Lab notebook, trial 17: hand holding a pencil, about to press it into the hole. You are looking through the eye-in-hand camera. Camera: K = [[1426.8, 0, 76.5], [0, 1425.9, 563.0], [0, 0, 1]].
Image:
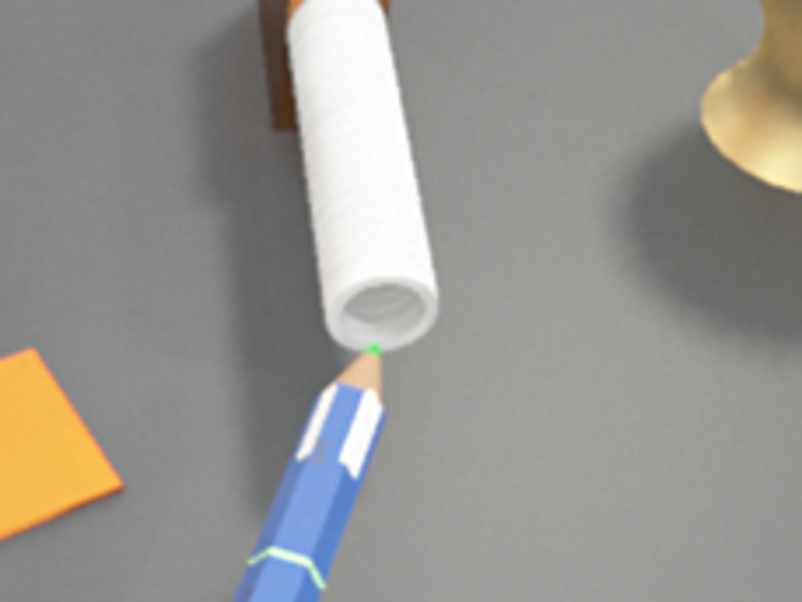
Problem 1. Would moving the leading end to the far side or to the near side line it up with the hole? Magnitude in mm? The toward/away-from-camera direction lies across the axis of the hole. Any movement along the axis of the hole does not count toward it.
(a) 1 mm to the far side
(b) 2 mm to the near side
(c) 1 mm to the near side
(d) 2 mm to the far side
d

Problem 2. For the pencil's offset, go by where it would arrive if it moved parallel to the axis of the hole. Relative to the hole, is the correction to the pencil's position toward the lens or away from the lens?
Away from the lens

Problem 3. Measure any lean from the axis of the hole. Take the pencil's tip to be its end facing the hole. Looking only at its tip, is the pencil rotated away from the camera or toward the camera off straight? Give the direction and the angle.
Away from the camera, 7.4°

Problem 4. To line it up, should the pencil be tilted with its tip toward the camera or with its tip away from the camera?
Tilt it 7.4° with its tip toward the camera.

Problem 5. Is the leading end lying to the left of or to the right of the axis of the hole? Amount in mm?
left, 1 mm
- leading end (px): (375, 344)
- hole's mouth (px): (382, 314)
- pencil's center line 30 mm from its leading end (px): (301, 535)
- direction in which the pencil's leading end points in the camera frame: [0.38, -0.76, 0.53]
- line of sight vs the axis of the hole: 47.4°
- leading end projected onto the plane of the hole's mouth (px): (369, 306)
